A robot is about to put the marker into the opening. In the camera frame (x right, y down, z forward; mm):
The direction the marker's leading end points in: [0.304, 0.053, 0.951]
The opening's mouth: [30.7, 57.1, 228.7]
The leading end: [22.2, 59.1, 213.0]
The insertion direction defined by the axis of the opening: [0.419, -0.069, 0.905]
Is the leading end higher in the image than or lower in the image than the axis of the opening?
lower
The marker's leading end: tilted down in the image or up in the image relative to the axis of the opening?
down
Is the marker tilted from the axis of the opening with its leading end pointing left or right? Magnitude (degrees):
left, 7 deg
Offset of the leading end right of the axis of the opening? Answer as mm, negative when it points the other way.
-1
